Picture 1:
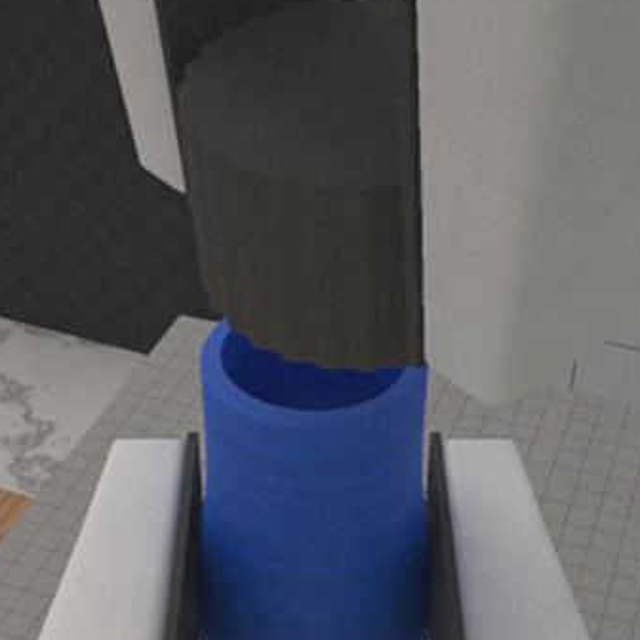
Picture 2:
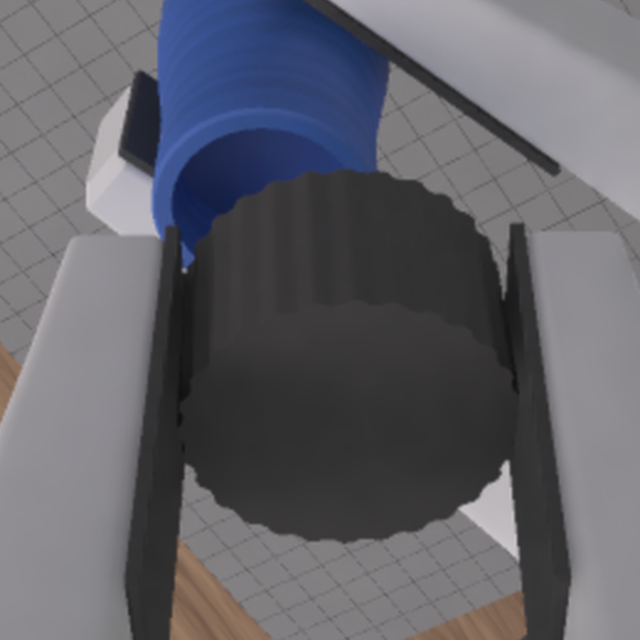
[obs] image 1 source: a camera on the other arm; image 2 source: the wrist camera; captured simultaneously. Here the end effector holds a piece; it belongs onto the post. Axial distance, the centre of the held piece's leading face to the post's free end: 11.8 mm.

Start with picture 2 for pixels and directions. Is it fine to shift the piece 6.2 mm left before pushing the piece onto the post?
No. Tilt the piece's back end 2° left and 5° towards the camera, pivoting on its leading end. Then make that move, and push it straight on.
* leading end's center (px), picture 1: (367, 259)
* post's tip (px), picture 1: (314, 352)
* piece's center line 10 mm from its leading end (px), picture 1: (363, 138)
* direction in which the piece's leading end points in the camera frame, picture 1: [0.05, 0.71, 0.71]
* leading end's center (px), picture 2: (342, 294)
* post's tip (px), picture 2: (264, 209)
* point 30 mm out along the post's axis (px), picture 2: (249, 455)
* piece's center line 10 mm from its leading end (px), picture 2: (348, 387)
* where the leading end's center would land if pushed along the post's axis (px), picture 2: (341, 209)
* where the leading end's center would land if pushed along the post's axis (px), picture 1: (363, 389)
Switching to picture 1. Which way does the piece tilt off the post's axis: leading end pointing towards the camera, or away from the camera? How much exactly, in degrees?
5° away
